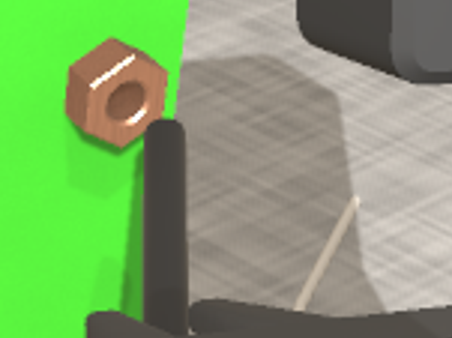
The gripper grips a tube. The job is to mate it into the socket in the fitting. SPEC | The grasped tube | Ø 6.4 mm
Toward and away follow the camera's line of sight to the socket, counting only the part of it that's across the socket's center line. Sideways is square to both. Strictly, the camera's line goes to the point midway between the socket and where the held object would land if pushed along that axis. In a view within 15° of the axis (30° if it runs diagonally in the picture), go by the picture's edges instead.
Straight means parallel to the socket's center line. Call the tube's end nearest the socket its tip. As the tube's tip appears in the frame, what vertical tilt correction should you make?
Tip tilted down
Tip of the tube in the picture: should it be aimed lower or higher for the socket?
lower
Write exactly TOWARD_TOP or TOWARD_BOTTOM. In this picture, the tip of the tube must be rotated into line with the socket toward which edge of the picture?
TOWARD_BOTTOM
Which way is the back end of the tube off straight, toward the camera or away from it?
Toward the camera, by 21°.
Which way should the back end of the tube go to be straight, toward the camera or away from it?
Away from the camera, by 21°.
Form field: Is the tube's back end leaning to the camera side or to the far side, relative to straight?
The back end leans 21° to the camera side.
